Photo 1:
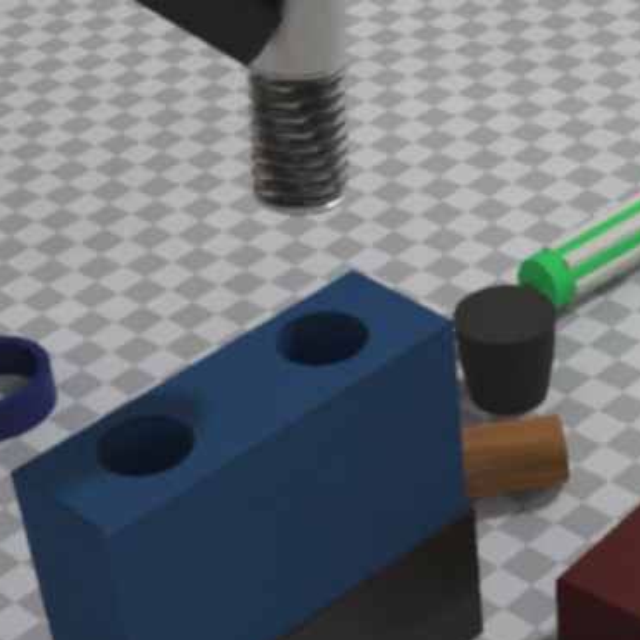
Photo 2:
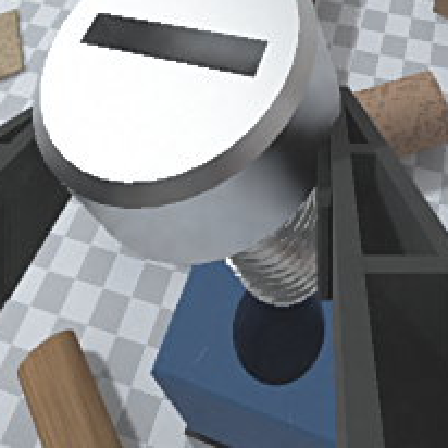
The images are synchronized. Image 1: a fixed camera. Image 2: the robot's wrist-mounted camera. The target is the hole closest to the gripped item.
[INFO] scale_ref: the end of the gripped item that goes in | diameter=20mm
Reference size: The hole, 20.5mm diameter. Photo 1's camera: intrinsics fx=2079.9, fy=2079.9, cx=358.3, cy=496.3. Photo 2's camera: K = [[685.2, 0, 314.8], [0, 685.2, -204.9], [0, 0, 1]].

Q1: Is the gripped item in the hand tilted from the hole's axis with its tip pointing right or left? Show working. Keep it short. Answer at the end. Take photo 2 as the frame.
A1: Tip at (286, 245)
50 mm back along its center line: (210, 111)
If it were straight, that would be at (260, 109)
The difference has a component of 50.0 px left
At about 7.12 px/mm, that's 50.0 / 7.12 = 7.0 mm
Its tail end leans asin(7.0 / 50) = 8° that way, so its tip points right
=> right
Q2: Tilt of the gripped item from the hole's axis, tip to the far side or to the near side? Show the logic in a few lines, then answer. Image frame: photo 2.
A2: Tip at (286, 245)
50 mm back along its center line: (210, 111)
If it were straight, that would be at (260, 109)
The difference has a component of 15.3 px to the far side
At about 6.57 px/mm, that's 15.3 / 6.57 = 2.3 mm
Its tail end leans asin(2.3 / 50) = 3° that way, so its tip points to the near side
=> near side
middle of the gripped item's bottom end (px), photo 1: (300, 196)
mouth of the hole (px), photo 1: (321, 338)
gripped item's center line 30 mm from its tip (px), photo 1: (296, 54)
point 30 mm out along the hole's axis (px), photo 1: (307, 219)
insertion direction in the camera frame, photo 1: [0.09, 0.77, 0.63]
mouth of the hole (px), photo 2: (278, 325)
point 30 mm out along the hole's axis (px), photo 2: (266, 276)
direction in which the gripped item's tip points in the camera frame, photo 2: [0.20, 0.78, 0.60]
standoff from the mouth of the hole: 38.5 mm
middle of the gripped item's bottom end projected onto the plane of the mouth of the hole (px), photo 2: (299, 312)
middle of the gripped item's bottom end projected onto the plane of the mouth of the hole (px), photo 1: (319, 352)
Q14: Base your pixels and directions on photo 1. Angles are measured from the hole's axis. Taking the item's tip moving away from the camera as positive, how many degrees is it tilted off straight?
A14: -7°
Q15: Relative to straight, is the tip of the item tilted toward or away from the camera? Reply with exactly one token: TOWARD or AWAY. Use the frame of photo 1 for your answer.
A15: TOWARD
